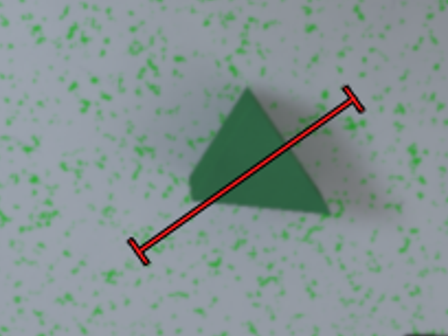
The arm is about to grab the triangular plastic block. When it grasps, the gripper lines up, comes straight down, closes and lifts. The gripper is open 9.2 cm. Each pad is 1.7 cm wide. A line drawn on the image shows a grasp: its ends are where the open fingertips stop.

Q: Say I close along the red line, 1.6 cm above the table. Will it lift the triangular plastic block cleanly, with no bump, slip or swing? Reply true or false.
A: true
